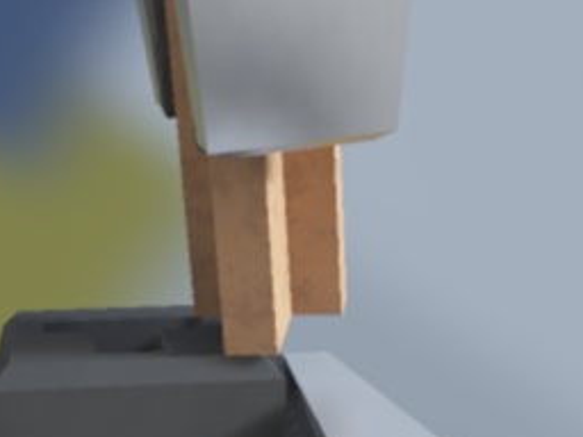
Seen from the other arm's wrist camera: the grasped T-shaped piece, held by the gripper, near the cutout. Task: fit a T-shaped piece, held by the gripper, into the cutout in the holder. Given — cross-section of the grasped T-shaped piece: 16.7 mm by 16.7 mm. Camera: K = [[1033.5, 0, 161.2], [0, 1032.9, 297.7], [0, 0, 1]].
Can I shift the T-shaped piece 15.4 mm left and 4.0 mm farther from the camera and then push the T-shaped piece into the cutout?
Not yet. Swing the T-shaped piece's tail end 4.4° right and 8.5° farther from the camera, pivoting on its tip. Roll it 19.8° counterclockwise, as seen from its tail end. Then make that move, and push it straight in.
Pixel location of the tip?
[263, 324]
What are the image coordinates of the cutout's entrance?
[125, 332]
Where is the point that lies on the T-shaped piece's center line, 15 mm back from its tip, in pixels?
[254, 192]
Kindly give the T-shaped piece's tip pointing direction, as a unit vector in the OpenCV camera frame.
[0.10, 0.94, 0.33]
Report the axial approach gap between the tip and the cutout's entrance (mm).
1.6 mm
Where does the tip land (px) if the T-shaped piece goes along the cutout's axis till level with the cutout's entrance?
[263, 339]
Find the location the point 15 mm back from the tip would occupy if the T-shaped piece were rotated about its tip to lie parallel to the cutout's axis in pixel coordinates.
[263, 188]
